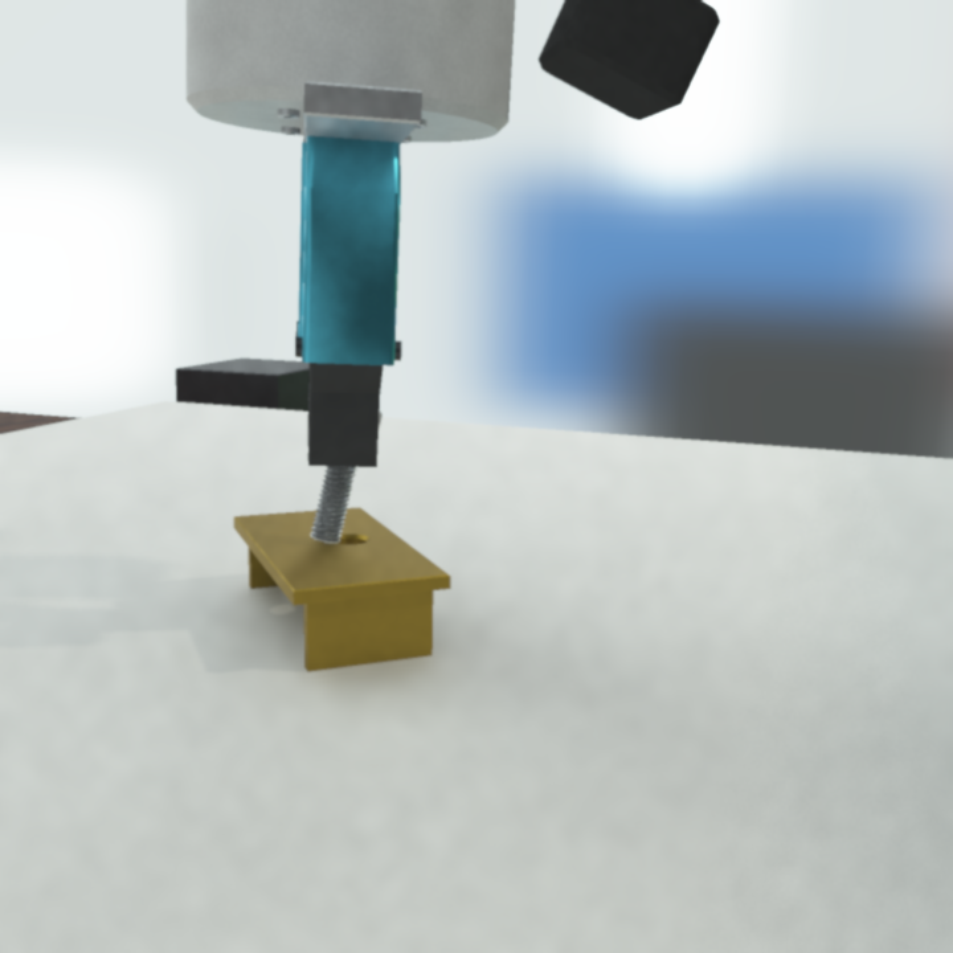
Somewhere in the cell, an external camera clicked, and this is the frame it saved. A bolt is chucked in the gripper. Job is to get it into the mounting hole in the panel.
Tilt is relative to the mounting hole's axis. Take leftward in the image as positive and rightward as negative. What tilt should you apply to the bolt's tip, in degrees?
-13°

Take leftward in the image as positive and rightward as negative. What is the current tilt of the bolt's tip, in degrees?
13°

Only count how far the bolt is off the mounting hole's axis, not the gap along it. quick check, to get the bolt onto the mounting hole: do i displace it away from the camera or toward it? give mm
away from the camera, 3.2 mm

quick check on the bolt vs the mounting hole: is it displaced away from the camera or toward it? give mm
toward the camera, 3.2 mm

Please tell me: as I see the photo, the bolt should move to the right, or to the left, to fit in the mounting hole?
To the right

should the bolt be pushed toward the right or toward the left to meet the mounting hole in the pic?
toward the right
